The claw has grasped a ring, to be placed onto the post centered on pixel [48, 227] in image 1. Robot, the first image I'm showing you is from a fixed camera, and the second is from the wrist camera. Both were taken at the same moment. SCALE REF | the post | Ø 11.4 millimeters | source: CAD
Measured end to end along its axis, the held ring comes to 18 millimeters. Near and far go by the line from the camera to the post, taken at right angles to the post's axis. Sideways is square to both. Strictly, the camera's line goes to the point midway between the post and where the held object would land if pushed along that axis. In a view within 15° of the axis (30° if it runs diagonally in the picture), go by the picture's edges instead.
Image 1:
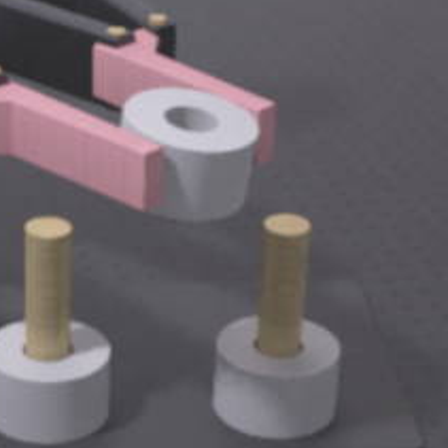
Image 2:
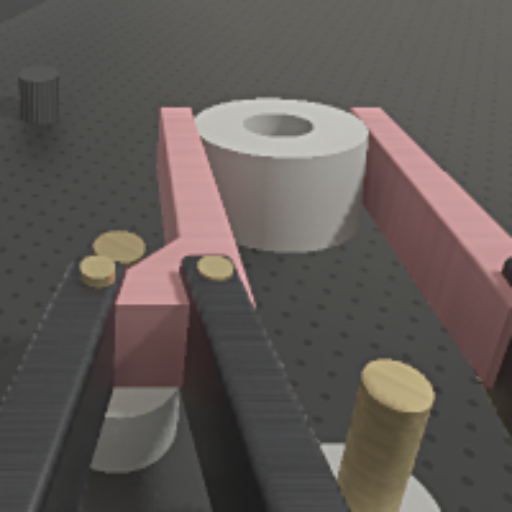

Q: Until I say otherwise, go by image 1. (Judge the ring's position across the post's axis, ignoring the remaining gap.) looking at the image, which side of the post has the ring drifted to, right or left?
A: right
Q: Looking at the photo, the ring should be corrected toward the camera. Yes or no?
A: No
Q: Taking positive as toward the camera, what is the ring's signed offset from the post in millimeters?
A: +9 mm
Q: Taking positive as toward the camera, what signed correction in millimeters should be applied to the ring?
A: -9 mm
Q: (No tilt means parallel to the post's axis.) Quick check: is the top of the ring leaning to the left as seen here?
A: No.
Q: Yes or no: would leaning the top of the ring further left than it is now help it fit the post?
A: yes
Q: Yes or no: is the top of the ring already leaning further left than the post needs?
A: no
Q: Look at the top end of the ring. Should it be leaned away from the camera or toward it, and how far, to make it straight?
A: Away from the camera, 3.3 degrees
